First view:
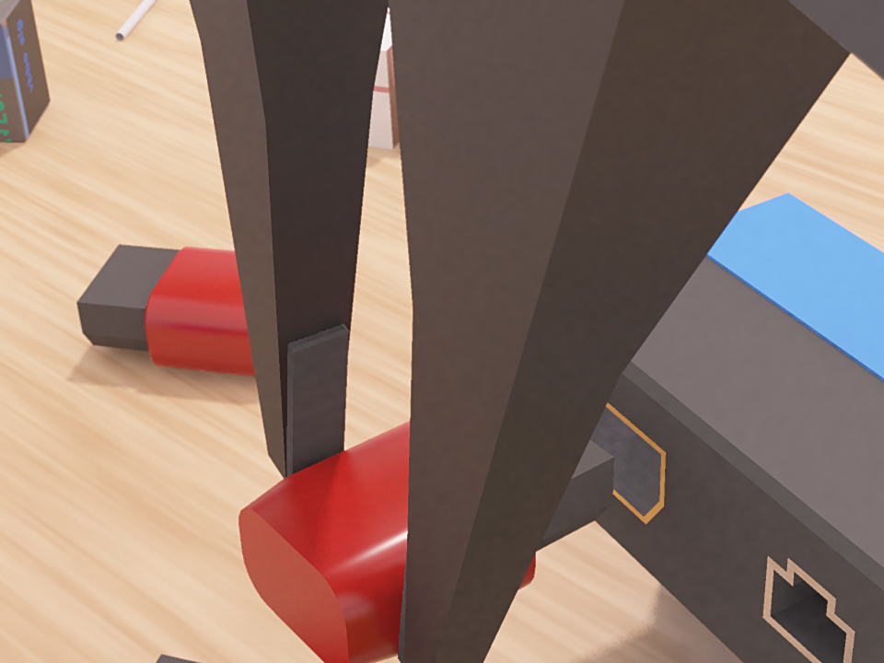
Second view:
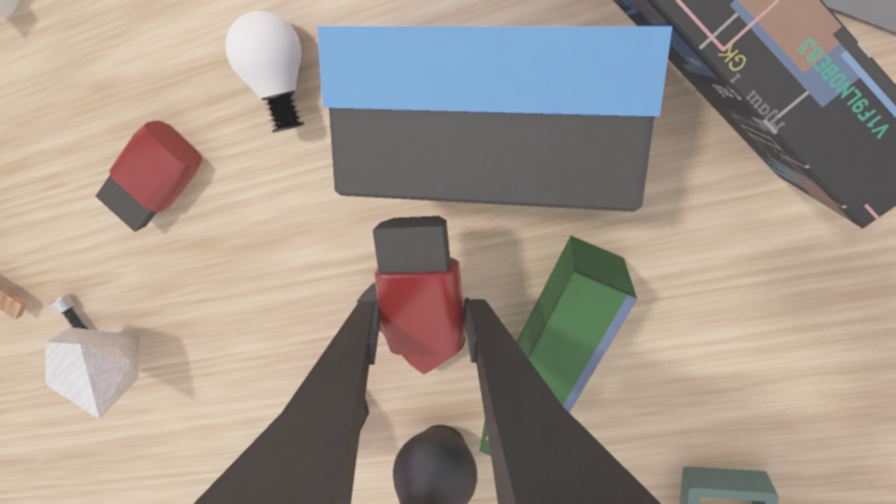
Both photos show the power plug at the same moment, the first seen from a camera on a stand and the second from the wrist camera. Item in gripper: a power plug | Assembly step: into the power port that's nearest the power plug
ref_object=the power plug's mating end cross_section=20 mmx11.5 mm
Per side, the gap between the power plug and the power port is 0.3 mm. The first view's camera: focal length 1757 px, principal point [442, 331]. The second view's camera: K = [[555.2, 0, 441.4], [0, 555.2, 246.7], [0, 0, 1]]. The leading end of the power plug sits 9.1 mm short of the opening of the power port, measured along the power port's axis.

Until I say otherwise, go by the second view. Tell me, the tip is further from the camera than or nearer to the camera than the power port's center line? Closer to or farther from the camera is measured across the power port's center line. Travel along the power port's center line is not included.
Nearer
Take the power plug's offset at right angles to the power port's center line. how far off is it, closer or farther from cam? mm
closer, 4.8 mm
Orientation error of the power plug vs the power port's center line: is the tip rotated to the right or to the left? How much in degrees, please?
6° left
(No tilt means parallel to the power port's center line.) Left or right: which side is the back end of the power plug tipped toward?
Right
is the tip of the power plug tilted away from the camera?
yes
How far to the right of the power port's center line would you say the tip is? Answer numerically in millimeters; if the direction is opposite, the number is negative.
0.8
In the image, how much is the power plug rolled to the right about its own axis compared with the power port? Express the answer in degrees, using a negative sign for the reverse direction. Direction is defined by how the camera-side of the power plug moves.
0
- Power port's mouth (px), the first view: [611, 449]
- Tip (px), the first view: [560, 455]
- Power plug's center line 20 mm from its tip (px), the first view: [429, 520]
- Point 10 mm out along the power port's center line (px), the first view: [546, 477]
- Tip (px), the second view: [411, 221]
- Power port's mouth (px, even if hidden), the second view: [408, 186]
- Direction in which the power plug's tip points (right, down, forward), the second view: [-0.10, -0.94, -0.32]
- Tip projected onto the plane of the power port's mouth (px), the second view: [411, 190]
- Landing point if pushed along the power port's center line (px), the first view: [620, 429]
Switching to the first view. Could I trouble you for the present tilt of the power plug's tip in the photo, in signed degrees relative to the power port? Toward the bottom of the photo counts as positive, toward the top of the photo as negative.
-3°
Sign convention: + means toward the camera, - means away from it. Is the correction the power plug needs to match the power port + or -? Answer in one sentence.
The correction is -.
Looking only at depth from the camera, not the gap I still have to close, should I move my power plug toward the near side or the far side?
Toward the far side.
